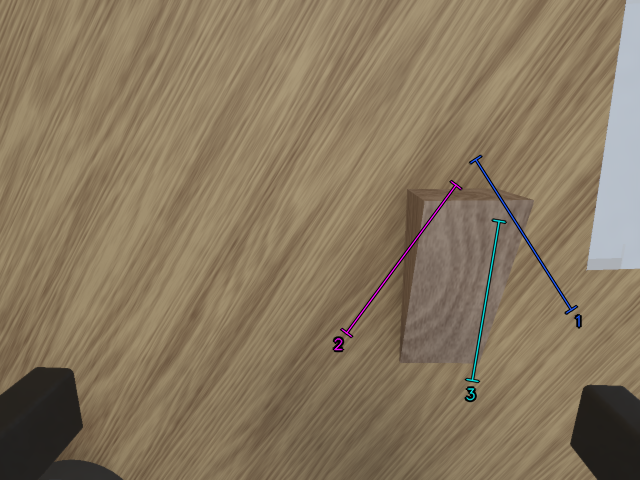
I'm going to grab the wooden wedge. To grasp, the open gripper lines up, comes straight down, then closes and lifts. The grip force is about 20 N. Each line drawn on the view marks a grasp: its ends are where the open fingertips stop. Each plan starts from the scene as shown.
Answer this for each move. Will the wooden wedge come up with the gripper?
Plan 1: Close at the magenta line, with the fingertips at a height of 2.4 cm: No
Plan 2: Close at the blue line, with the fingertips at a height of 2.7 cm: No
